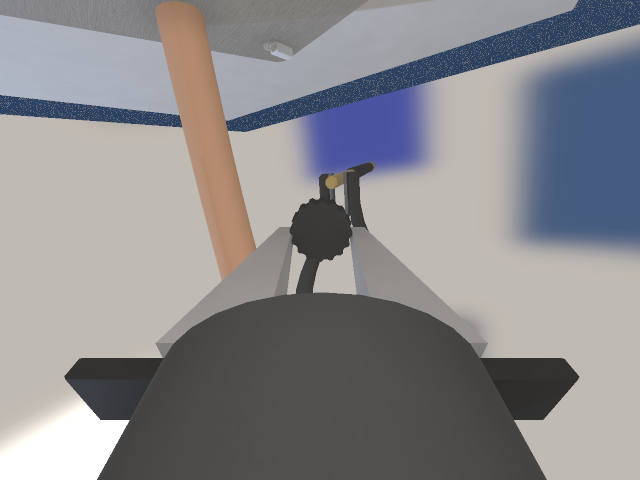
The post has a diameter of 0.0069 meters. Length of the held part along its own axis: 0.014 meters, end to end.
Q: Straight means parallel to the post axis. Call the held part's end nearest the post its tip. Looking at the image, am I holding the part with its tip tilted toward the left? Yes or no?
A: Yes
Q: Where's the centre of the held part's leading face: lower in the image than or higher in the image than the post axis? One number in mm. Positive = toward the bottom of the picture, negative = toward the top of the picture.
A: 23
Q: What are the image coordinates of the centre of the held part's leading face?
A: (321, 225)
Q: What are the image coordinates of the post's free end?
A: (331, 182)
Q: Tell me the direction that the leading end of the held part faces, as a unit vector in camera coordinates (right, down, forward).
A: [0.00, -0.31, 0.95]
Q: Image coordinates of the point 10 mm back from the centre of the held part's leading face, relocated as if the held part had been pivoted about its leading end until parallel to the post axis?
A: (315, 230)
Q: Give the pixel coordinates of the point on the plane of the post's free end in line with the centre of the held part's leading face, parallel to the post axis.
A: (324, 223)
